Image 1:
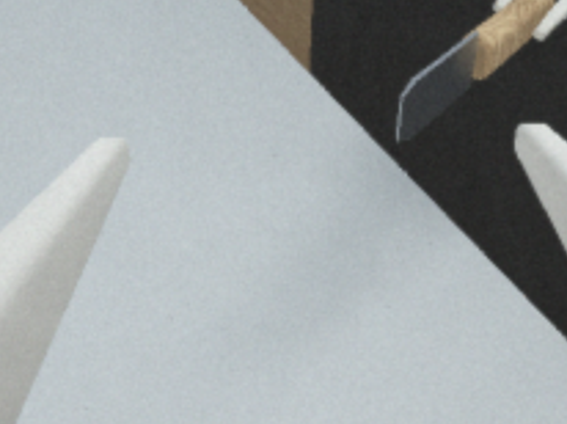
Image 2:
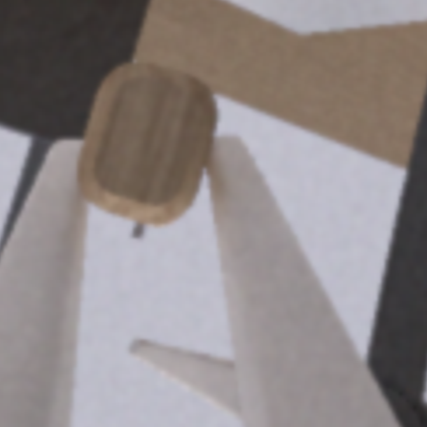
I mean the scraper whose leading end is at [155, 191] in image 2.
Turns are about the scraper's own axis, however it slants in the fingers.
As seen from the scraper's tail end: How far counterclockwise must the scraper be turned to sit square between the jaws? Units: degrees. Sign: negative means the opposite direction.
18
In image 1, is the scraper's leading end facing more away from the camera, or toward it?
Toward
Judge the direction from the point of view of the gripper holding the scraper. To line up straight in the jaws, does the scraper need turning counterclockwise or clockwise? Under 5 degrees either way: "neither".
Counterclockwise
